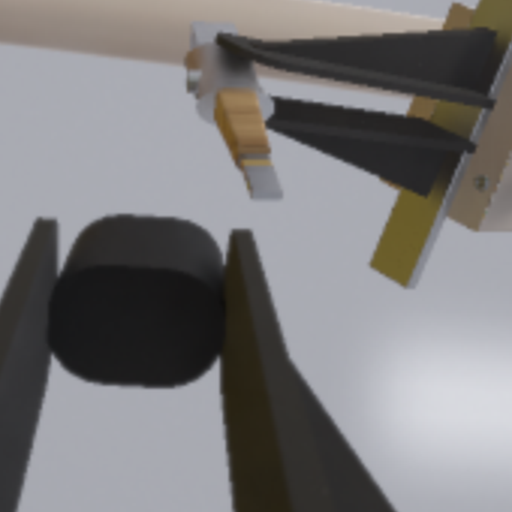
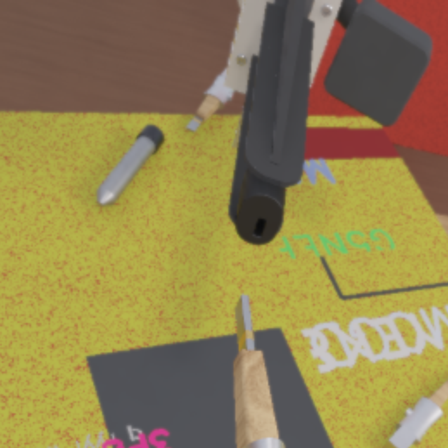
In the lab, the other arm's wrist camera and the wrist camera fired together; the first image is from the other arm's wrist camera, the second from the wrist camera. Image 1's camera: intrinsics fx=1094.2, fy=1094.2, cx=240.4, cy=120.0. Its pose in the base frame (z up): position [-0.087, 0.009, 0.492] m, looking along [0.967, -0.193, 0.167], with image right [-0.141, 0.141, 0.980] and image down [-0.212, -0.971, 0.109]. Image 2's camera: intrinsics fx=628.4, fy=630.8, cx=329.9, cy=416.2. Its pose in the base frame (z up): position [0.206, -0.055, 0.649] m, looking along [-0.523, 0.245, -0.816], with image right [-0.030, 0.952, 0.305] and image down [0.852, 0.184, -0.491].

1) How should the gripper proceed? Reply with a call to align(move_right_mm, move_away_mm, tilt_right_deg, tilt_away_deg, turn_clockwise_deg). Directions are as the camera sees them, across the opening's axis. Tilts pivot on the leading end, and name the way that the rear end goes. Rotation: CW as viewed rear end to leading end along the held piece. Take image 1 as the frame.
align(-20.9, -8.2, 7, 13, -1)

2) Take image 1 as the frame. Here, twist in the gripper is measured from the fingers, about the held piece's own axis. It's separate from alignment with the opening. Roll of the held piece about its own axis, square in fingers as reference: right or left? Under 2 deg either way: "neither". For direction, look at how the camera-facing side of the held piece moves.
Left

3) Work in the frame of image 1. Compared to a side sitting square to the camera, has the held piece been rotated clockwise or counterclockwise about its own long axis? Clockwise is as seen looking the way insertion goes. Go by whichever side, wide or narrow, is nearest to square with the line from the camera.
Counterclockwise
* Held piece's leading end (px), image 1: (267, 195)
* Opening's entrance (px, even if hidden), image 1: (127, 259)
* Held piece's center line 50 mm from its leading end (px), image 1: (229, 90)
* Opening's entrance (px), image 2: (259, 228)
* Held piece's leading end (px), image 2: (241, 302)
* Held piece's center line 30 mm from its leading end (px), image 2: (253, 412)
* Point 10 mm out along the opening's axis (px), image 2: (257, 246)
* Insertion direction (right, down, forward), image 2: [-0.01, -0.79, 0.62]
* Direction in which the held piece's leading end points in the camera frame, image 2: [-0.15, -0.89, 0.43]
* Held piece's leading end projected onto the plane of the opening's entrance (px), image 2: (257, 164)
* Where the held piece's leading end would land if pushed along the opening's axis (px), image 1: (289, 321)

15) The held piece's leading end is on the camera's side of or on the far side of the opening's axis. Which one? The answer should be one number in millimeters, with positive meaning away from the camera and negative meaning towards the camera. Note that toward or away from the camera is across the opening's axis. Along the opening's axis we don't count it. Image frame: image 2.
-22

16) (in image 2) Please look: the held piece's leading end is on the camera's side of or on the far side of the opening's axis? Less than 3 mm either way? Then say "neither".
Camera's side
